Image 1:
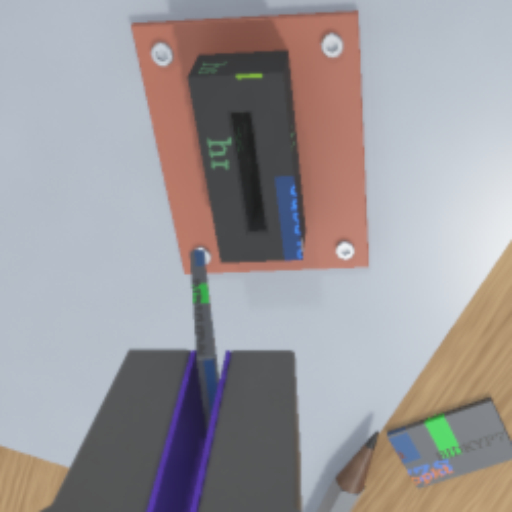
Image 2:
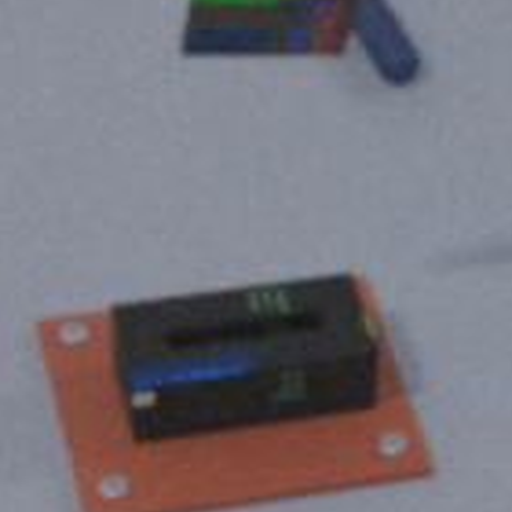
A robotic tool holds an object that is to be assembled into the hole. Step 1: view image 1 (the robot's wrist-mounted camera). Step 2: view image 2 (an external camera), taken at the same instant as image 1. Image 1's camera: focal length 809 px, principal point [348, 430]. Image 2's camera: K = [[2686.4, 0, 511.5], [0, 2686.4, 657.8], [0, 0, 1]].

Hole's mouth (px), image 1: [249, 175]
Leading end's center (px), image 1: [205, 323]
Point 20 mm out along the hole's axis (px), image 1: [237, 221]
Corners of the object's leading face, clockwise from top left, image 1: [189, 250], [203, 248], [220, 388], [207, 389]
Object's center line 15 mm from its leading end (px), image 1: [210, 372]
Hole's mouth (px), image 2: [245, 328]
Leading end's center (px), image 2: [262, 51]
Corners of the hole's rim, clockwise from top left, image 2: [164, 330], [319, 308], [325, 325], [169, 347]
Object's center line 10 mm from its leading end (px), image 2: [273, 6]
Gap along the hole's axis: 57 mm
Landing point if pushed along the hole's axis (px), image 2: [255, 325]
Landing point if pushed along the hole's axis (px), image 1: [246, 167]
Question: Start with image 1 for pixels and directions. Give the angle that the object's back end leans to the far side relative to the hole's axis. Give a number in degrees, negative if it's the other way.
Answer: -10
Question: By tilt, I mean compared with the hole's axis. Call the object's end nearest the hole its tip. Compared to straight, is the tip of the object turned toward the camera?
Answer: No
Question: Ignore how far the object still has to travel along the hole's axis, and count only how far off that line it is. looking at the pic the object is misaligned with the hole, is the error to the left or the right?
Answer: to the left
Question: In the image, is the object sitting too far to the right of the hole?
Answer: No
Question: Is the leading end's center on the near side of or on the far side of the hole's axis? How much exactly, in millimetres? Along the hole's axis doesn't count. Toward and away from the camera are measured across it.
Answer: 2 mm to the near side
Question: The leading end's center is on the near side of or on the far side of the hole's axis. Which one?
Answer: Near side
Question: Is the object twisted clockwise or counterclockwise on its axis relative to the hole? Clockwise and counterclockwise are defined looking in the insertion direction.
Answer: Clockwise
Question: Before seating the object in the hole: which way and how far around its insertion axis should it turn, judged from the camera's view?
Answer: counterclockwise 3°
